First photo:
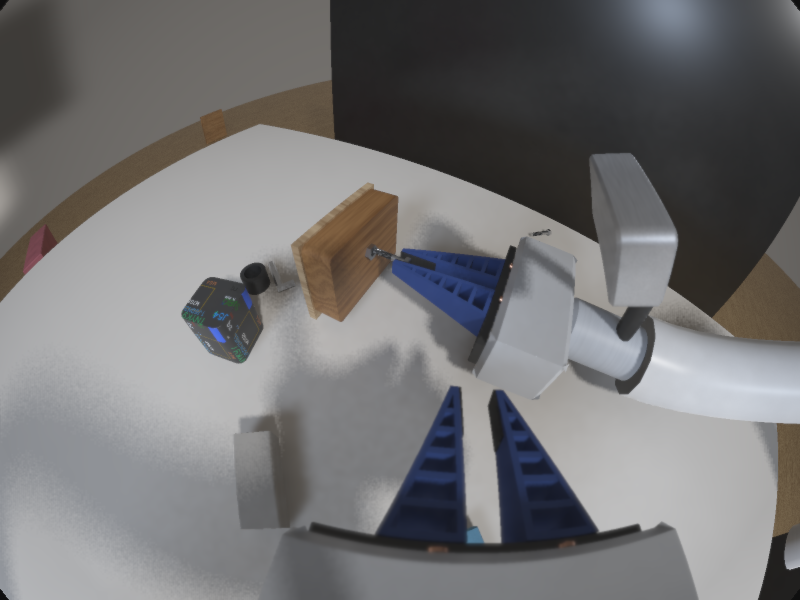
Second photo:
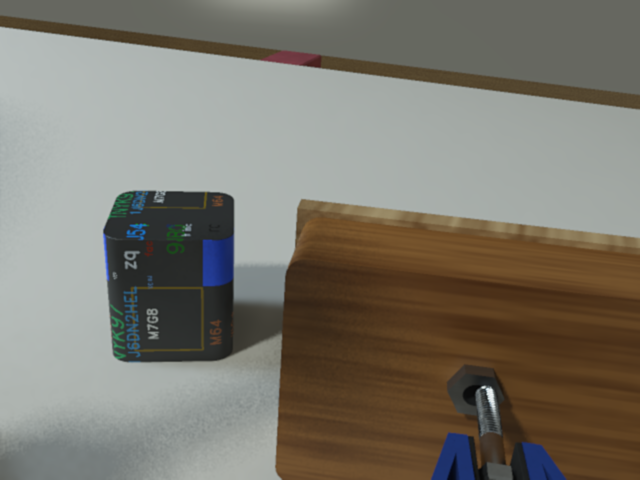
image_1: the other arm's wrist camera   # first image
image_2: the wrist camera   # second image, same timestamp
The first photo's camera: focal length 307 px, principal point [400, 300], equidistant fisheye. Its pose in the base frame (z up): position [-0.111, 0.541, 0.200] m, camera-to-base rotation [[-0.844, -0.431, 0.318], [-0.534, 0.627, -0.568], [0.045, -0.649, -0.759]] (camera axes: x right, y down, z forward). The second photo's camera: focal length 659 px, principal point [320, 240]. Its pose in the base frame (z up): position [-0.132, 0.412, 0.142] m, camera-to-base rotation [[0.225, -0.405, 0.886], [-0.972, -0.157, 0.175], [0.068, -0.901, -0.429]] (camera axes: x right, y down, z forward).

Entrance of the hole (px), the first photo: [373, 252]
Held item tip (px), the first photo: [374, 250]
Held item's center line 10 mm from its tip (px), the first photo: [386, 254]
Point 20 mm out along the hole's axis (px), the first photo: [396, 261]
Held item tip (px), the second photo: [486, 394]
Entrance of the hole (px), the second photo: [475, 395]
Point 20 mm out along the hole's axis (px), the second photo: [483, 458]
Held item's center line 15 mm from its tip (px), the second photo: [491, 439]
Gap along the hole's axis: 0.2 mm
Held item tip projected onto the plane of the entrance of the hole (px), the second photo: [486, 393]
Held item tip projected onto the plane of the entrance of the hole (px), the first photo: [374, 250]
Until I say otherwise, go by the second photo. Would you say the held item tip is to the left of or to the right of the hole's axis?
Right
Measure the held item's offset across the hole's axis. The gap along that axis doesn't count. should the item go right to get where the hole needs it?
no
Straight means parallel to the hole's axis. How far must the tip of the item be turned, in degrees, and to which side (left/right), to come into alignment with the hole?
2 degrees, left
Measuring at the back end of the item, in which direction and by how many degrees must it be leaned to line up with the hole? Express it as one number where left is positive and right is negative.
-2°
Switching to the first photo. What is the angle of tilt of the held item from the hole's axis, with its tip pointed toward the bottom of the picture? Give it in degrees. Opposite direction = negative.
-1
